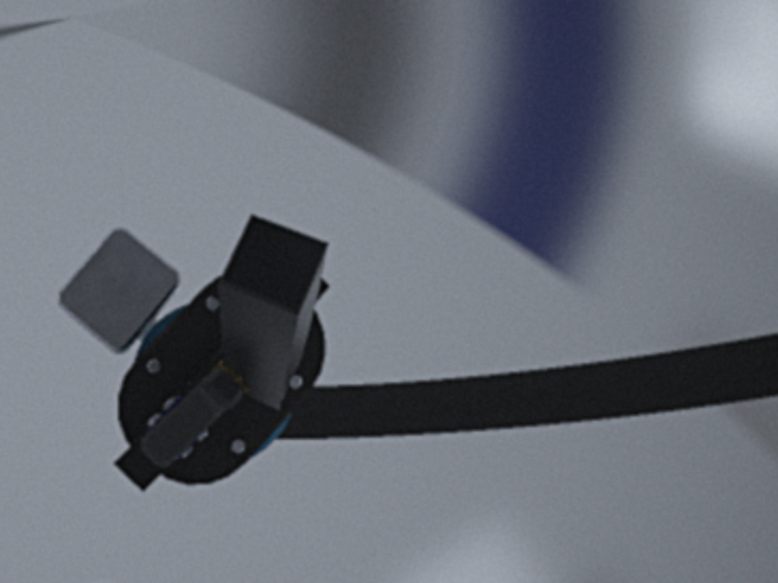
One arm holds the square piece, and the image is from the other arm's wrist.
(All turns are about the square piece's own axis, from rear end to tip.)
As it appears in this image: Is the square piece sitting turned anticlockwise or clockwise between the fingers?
anticlockwise
